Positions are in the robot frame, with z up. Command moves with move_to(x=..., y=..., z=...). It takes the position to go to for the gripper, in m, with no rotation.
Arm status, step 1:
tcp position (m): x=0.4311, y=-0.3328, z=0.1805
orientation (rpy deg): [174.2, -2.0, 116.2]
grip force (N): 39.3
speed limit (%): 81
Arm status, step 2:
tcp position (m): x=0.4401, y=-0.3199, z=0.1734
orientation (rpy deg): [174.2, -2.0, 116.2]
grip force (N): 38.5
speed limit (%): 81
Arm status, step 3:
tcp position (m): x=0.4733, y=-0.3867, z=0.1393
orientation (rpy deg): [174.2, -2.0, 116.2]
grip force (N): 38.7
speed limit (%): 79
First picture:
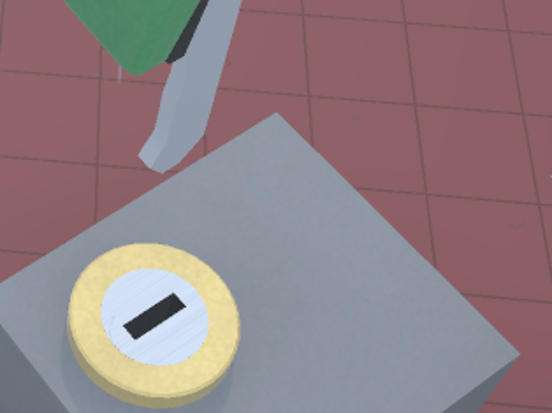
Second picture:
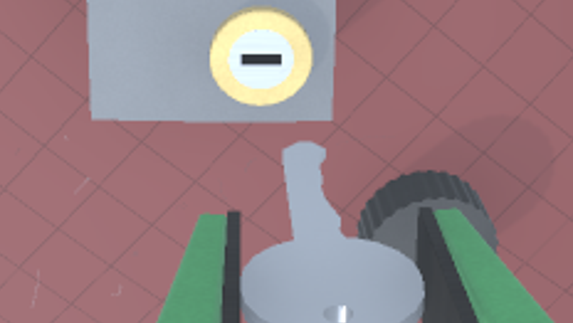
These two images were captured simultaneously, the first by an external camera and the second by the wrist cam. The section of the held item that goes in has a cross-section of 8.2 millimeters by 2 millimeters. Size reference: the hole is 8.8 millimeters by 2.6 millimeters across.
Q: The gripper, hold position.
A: move_to(x=0.4733, y=-0.3867, z=0.1393)
